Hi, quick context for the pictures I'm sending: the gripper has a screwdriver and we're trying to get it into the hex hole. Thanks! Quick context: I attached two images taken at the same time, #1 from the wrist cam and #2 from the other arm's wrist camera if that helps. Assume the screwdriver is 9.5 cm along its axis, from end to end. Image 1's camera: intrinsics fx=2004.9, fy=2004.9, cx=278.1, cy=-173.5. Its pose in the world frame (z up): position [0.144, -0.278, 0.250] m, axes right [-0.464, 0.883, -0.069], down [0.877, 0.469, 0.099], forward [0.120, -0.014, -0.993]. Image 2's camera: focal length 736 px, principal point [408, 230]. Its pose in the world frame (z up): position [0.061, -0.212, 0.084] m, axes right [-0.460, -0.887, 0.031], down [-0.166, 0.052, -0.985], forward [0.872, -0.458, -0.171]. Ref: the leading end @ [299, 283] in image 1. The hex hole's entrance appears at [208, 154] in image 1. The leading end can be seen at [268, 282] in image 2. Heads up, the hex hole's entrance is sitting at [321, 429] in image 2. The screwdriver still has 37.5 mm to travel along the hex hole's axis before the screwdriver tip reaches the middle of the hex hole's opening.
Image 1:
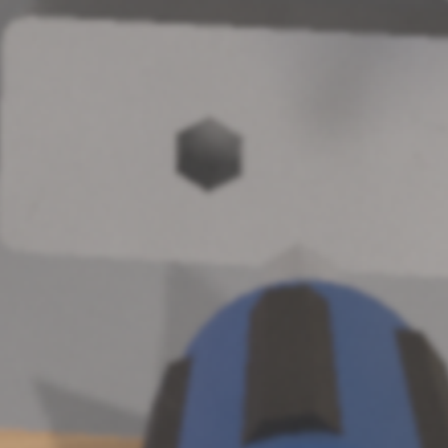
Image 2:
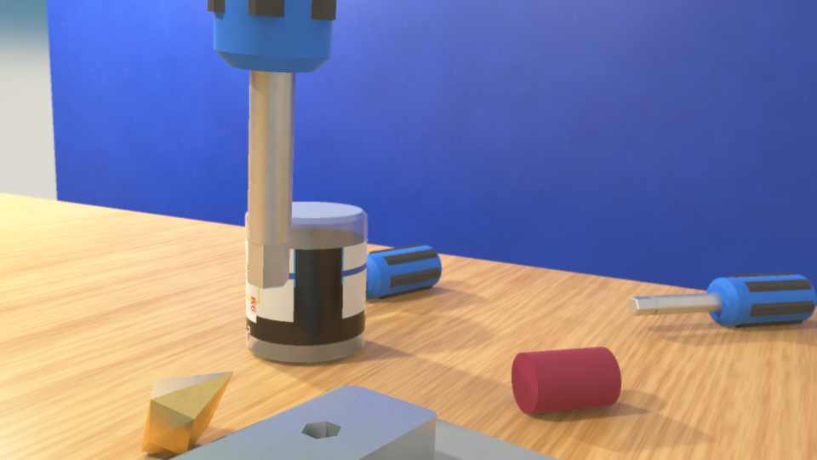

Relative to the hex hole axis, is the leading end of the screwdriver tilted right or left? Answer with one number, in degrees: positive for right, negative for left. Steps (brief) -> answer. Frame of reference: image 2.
Leading end at [268, 282]
50 mm back along its center line: [273, 42]
If it were straight, that would be at [268, 42]
The difference has a component of 6.5 px right
At about 5.11 px/mm, that's 6.5 / 5.11 = 1.3 mm
Its rear end leans asin(1.3 / 50) = 1° that way, so its leading end points left
So: -1

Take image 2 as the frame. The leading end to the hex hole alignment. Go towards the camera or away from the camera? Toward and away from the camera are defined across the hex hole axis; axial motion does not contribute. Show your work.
Image 2: leading end at [268, 282], hex hole at [321, 429]
Image 1: leading end at [299, 283], hex hole at [208, 154]
Let g be the gap along the axis, d the offset away from image 2's camera, and s the offset to the right in image 2
s ≈ -11.9 mm
In image 2 it looks 30.7 mm out along the axis: 0.91 g + 0.42 d + 0.02 s = 30.7
In image 1 it looks 8.9 mm out along the axis: 0.28 g + 0.87 d - 0.41 s = 8.9
Solving: g = 37.4 mm, d = -7.4 mm
So: Away

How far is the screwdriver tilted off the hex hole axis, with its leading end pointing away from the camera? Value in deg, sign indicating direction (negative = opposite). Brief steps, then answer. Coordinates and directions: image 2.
If it were straight, the screwdriver would be seen about 76° from end-on
It's seen about 69° from end-on
Its rear end leans 76 - 69 = 7° towards the camera, so its leading end points away from the camera
So: 7

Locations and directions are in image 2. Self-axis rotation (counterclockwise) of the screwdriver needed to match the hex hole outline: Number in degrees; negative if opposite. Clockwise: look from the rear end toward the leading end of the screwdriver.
-2
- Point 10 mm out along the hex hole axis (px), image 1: [200, 176]
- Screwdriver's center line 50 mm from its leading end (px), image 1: [306, 424]
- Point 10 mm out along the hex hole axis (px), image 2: [321, 389]
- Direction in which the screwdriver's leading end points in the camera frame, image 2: [-0.07, 0.96, 0.28]
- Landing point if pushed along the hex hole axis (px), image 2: [268, 446]
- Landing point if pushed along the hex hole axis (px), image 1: [317, 185]

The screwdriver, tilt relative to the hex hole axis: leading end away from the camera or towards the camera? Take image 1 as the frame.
Away

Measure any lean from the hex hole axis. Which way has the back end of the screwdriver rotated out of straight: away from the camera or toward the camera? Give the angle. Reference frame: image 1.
Toward the camera, 7°
